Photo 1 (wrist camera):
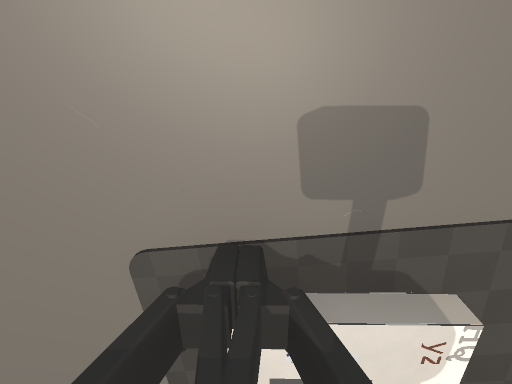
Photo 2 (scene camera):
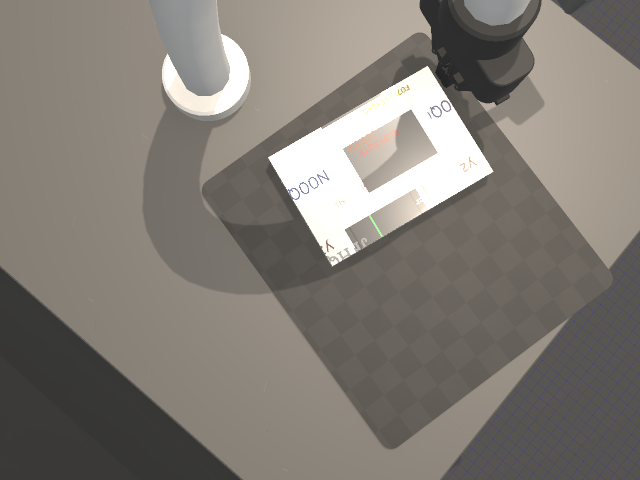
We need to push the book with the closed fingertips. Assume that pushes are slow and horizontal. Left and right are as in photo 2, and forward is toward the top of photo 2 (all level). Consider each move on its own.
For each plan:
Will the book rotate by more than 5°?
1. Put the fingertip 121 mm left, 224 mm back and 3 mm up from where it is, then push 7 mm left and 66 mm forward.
Yes.
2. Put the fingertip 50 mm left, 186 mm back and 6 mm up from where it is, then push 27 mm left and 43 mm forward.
Yes.
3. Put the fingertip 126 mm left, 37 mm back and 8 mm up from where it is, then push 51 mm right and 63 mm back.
No.
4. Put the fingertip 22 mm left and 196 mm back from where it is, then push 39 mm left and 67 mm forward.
No.
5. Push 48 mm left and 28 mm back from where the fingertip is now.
Yes.
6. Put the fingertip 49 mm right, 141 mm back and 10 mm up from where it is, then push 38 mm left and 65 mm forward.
Yes.
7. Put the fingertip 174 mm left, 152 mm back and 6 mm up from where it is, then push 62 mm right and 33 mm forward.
No.
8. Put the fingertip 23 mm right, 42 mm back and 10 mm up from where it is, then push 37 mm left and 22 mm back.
No.
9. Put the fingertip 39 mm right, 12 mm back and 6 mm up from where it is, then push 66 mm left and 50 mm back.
No.
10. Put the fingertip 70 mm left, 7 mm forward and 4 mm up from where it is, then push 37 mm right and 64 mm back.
Yes.
